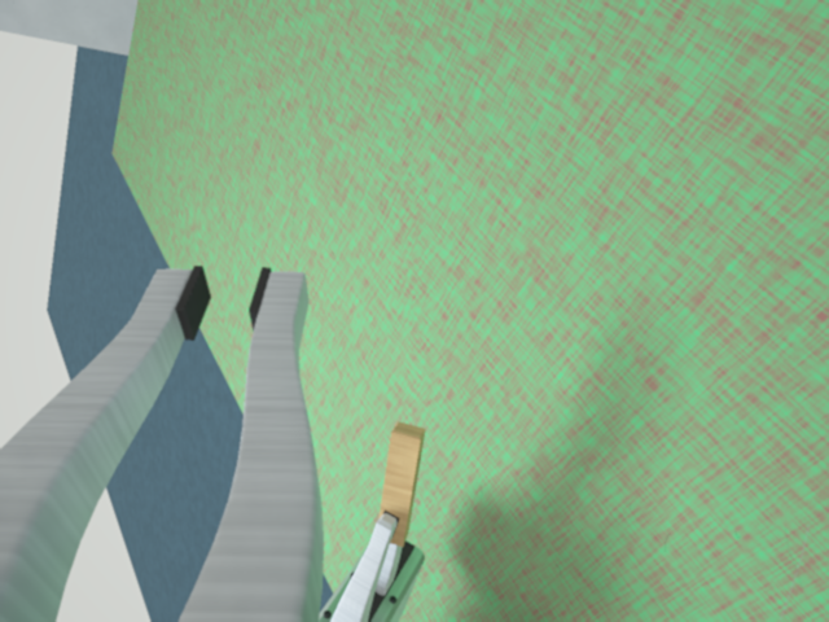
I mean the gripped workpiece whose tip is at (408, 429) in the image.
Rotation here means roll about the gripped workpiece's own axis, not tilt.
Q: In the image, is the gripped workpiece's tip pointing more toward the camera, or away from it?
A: Toward

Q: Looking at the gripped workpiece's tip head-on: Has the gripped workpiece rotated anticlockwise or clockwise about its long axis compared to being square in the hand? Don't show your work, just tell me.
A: Anticlockwise

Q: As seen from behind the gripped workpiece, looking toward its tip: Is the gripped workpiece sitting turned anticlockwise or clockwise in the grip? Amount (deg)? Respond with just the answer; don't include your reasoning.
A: Clockwise, 8°
